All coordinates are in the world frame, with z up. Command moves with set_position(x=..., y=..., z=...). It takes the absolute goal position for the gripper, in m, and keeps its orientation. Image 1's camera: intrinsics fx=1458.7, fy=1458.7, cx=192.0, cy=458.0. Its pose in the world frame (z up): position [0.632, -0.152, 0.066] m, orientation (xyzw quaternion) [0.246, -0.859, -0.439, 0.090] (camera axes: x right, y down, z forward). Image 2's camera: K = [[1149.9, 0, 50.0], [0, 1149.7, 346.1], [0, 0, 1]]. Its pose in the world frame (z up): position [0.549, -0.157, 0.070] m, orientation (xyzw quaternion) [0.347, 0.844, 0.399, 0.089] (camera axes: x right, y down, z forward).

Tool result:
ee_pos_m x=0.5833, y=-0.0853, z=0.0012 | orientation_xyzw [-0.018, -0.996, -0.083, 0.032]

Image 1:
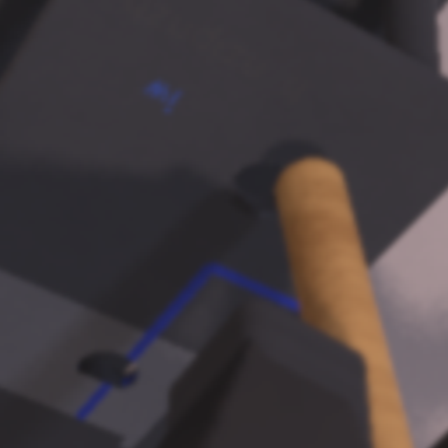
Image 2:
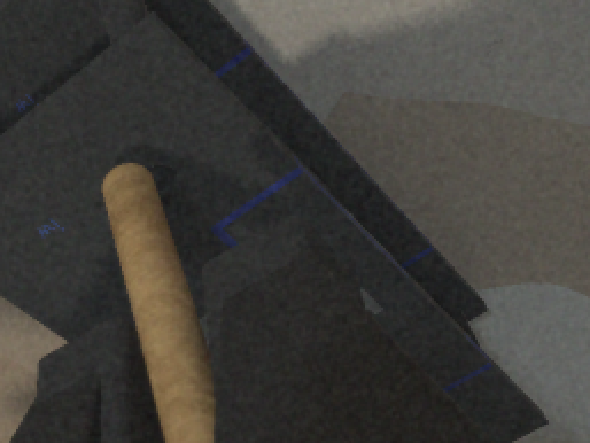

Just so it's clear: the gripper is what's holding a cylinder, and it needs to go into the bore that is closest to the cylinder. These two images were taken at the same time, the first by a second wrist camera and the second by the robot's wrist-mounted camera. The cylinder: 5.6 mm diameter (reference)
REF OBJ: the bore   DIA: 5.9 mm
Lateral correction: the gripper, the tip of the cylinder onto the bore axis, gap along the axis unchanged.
set_position(x=0.5835, y=-0.0782, z=0.0012)
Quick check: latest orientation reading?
[-0.018, -0.996, -0.083, 0.032]
